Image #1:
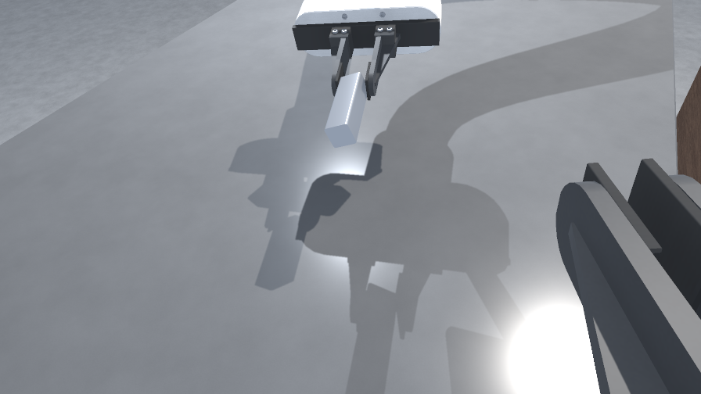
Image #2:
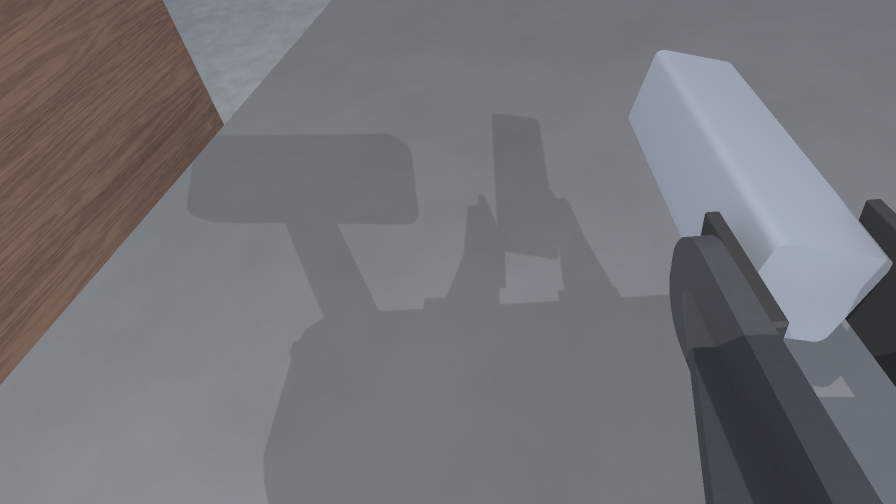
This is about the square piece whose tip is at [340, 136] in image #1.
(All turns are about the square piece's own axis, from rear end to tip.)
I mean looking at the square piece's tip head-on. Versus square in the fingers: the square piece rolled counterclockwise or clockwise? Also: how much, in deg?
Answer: counterclockwise, 16°
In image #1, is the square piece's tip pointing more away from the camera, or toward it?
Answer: toward
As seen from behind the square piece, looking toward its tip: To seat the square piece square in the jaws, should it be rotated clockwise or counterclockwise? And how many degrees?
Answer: counterclockwise, 16°
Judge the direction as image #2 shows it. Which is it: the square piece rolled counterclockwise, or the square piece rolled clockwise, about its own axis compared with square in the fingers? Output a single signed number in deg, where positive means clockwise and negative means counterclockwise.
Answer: 16
